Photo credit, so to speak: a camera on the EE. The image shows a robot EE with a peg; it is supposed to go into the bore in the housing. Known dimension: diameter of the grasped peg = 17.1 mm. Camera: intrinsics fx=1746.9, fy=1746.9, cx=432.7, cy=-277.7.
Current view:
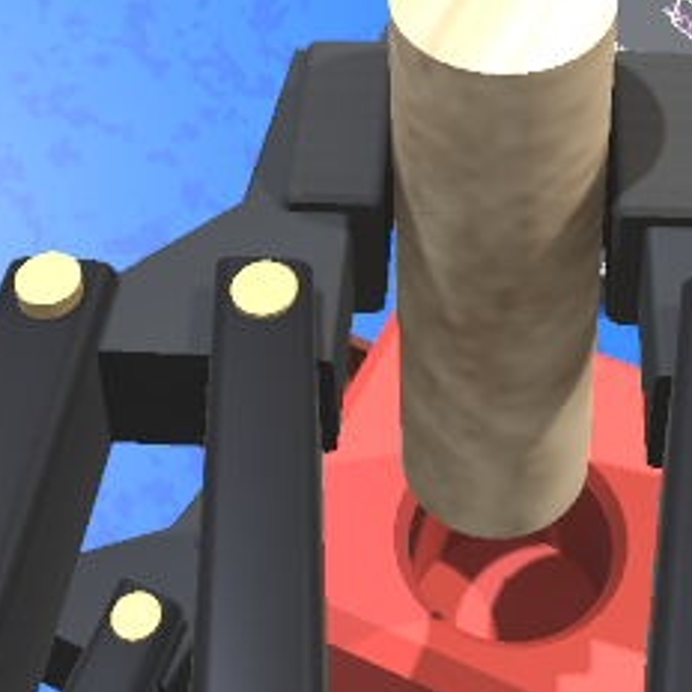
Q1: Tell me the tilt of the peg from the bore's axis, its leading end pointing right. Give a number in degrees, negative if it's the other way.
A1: 0
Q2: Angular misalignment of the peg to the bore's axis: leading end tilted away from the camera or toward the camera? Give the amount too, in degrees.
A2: 0°
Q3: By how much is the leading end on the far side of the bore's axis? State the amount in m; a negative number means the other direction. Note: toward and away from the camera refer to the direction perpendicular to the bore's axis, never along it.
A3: 0.001
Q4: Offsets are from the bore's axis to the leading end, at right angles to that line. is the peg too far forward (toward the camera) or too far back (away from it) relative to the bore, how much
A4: too far back, 1 mm
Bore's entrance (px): [510, 533]
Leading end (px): [494, 451]
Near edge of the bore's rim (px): [507, 633]
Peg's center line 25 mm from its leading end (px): [497, 265]
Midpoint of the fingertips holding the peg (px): [501, 101]
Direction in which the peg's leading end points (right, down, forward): [0.01, 0.85, 0.53]
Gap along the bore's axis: 0.010 m
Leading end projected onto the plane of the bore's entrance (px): [492, 518]
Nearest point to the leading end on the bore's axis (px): [513, 467]
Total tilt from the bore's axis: 1°
